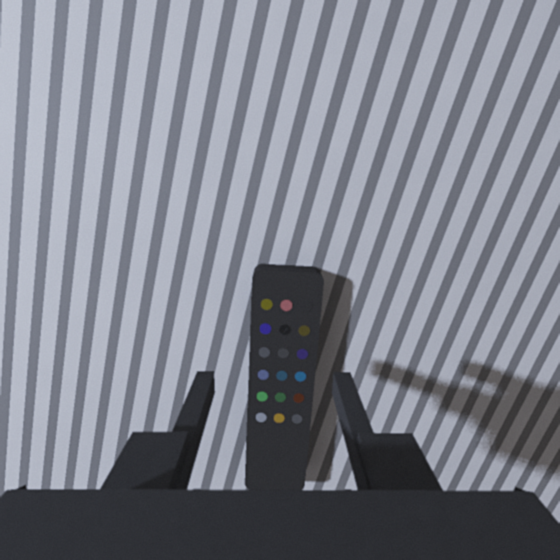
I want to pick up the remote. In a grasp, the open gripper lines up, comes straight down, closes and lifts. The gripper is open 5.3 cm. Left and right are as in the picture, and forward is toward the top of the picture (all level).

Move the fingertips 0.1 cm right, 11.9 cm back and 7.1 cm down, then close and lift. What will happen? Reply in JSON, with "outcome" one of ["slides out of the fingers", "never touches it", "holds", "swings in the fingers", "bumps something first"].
{"outcome": "holds"}

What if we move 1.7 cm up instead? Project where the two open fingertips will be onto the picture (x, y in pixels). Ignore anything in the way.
(208, 403) and (338, 404)

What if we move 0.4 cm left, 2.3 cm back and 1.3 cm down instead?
(214, 404) and (318, 405)
